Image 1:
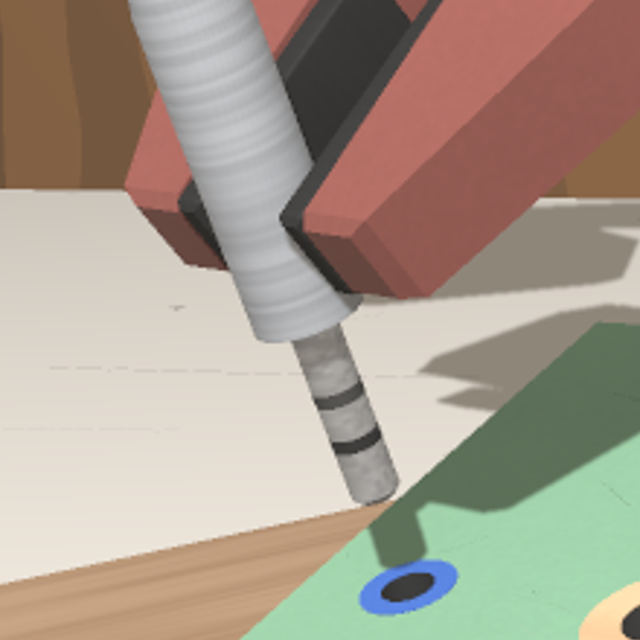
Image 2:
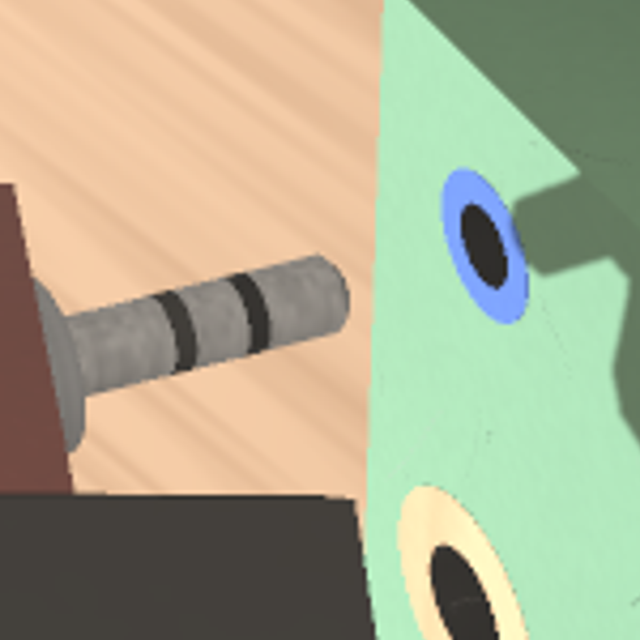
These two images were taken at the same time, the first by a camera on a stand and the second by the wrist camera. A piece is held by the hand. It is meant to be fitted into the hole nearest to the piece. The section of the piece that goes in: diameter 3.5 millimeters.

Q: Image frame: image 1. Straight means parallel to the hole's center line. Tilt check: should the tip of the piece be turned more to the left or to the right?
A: left

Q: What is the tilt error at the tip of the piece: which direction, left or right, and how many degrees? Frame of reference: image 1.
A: Right, 3°

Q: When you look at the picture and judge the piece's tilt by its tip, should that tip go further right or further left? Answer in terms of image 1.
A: The tip should go further left.

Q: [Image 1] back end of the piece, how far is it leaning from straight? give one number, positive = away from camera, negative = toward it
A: +3°
